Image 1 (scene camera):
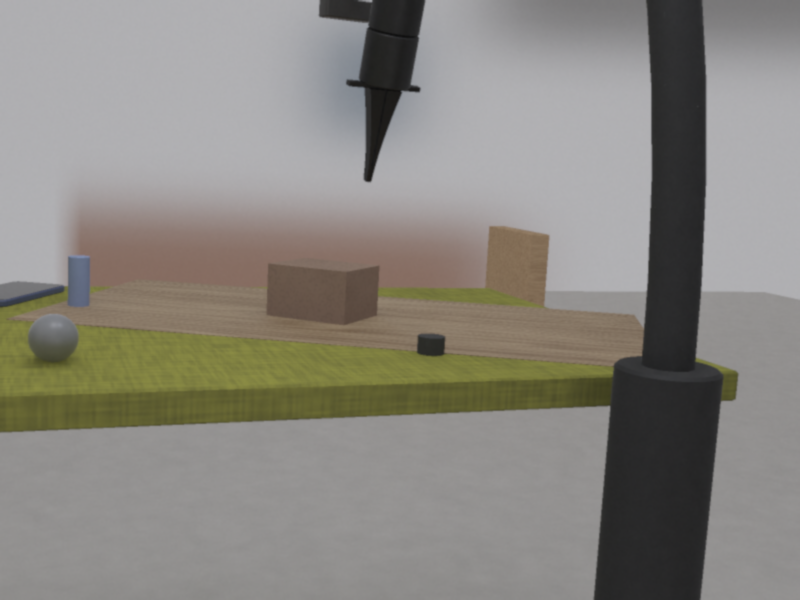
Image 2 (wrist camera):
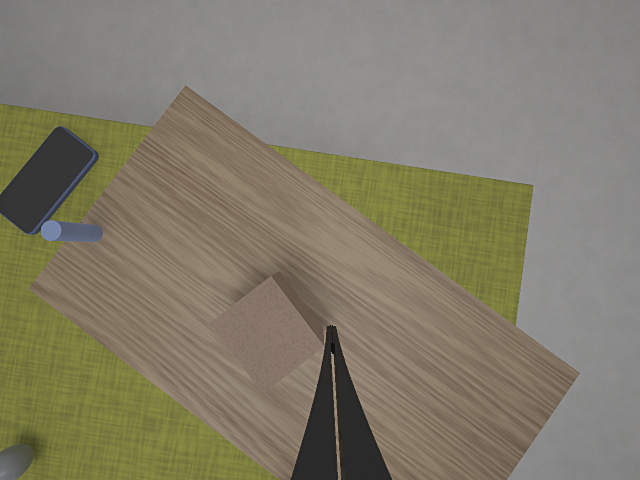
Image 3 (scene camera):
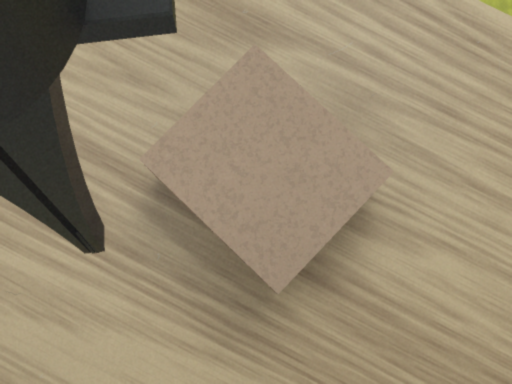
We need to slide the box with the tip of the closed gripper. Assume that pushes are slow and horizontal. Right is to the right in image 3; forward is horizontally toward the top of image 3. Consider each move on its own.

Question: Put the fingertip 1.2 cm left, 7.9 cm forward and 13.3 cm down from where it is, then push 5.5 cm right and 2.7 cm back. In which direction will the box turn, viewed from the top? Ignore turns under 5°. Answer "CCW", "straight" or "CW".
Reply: straight

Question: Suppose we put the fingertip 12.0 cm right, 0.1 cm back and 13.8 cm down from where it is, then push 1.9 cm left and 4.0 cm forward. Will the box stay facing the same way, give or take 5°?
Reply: No

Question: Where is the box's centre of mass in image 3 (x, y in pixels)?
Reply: (265, 175)
